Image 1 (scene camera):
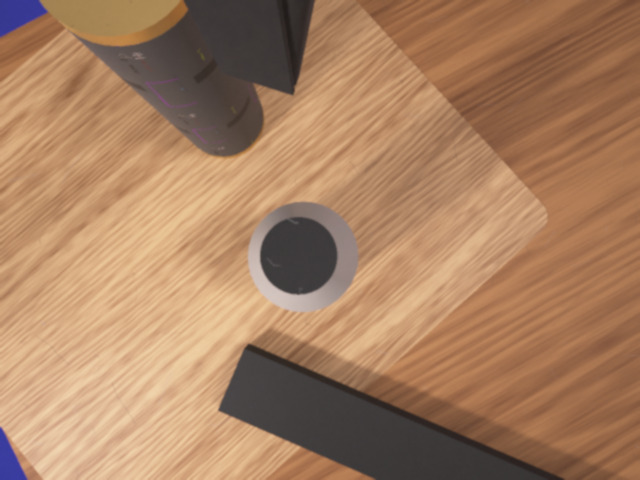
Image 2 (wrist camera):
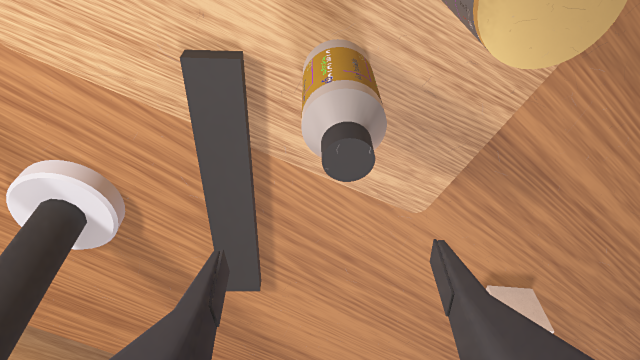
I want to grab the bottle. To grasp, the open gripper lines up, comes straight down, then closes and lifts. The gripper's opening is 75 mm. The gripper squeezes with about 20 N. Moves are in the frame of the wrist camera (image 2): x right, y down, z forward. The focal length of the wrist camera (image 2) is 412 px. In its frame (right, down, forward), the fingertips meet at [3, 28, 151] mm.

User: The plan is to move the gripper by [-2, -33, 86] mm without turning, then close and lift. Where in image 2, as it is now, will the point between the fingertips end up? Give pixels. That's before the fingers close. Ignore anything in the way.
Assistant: [322, 169]

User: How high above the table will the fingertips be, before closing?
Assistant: 95 mm

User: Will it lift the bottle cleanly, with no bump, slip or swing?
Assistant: No.

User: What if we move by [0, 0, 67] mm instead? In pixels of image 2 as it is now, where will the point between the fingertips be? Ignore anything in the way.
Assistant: [326, 232]

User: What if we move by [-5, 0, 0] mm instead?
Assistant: [314, 255]

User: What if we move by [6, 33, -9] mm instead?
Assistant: [346, 355]
